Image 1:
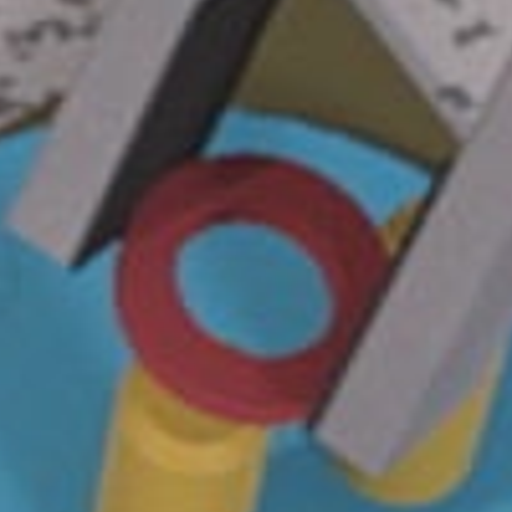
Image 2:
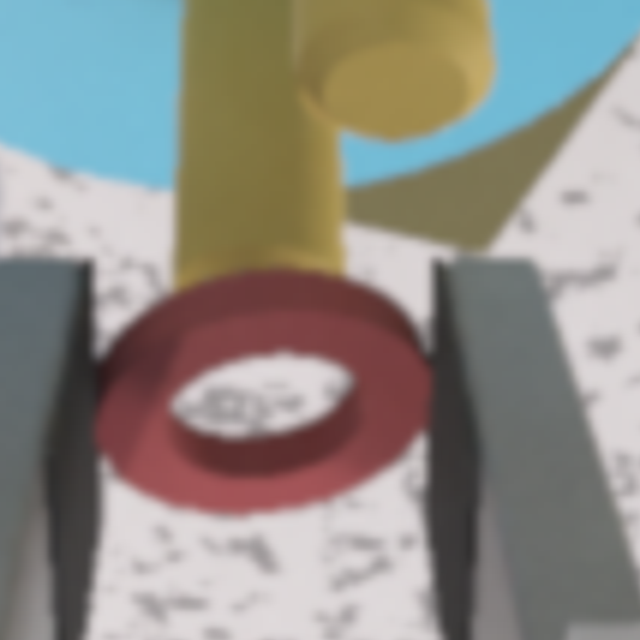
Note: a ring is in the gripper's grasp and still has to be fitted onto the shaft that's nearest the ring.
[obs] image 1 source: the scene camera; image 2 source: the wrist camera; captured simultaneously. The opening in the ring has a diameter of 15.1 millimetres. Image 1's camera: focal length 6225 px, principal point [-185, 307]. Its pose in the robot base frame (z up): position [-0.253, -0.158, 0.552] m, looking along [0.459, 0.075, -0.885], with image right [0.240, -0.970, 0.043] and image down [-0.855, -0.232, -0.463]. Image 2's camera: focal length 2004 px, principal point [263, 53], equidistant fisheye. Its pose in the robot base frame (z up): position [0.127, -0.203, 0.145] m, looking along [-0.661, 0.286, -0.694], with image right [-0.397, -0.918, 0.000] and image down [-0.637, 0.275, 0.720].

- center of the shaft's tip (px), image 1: [198, 393]
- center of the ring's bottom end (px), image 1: [248, 299]
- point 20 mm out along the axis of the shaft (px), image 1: [220, 291]
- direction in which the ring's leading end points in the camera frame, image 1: [-0.18, 0.42, 0.89]
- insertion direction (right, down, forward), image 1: [-0.04, 0.46, 0.89]
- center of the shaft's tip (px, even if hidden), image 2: [258, 318]
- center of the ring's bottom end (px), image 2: [259, 374]
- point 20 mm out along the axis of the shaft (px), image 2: [258, 532]
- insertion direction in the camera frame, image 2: [0.00, -0.72, 0.69]
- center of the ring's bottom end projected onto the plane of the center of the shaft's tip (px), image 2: [259, 273]
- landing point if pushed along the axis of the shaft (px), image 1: [237, 348]
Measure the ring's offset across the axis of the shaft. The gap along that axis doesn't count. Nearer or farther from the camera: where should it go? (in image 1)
nearer
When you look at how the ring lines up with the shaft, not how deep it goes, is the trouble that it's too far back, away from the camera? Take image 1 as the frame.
Yes
